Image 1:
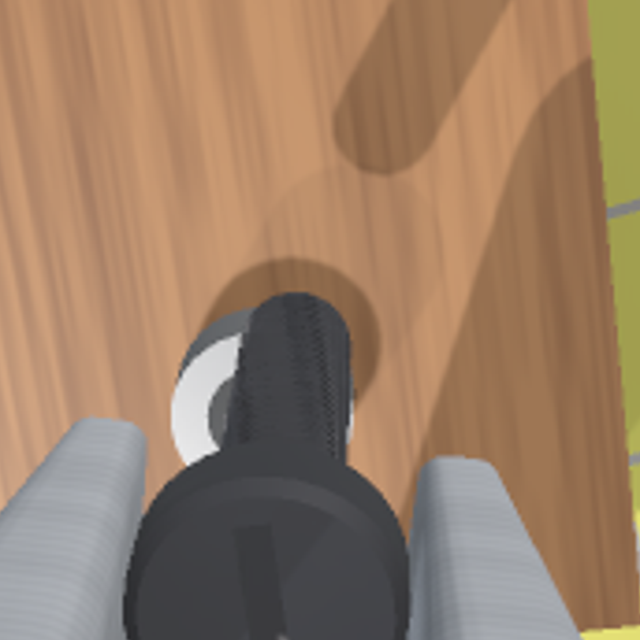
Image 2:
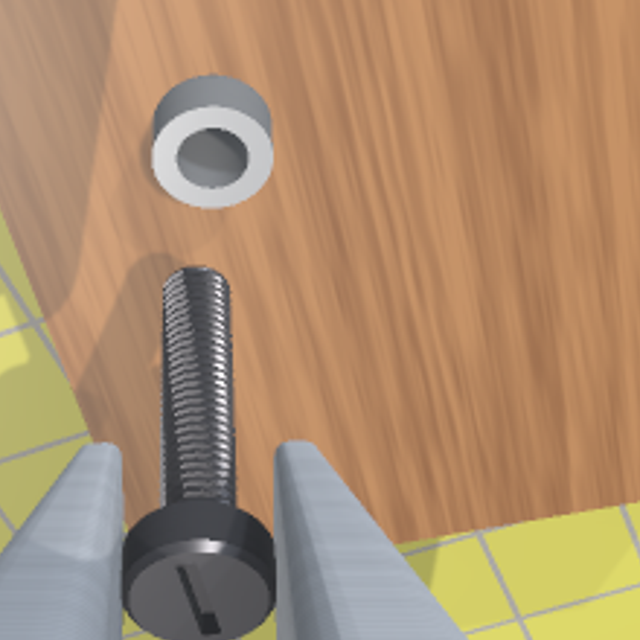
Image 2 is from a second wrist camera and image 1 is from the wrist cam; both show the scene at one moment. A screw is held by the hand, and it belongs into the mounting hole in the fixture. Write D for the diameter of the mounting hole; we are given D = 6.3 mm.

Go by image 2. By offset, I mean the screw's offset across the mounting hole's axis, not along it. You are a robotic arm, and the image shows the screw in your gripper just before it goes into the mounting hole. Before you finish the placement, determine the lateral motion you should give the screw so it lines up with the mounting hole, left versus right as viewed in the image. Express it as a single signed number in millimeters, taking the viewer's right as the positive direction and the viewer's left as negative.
+1.5 mm

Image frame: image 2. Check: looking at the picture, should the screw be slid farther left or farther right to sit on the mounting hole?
Farther right

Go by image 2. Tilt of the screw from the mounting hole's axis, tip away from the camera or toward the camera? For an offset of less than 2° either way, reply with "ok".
ok

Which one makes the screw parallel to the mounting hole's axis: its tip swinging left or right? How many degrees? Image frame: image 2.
0.0°

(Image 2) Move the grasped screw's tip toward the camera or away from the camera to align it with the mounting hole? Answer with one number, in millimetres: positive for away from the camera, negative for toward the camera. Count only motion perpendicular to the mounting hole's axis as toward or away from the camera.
-7.6

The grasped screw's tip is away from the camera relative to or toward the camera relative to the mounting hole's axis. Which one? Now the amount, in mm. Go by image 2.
7.6 mm away
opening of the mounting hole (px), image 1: (261, 419)
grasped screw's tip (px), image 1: (296, 343)
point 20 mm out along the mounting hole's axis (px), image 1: (242, 552)
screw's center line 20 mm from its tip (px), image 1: (281, 476)
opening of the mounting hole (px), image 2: (212, 158)
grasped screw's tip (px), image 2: (196, 291)
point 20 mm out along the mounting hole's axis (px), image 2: (215, 305)
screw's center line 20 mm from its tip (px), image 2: (197, 451)
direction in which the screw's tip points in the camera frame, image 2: [0.00, -0.70, 0.71]
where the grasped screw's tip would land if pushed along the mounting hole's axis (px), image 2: (196, 229)
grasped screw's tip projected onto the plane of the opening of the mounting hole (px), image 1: (301, 296)
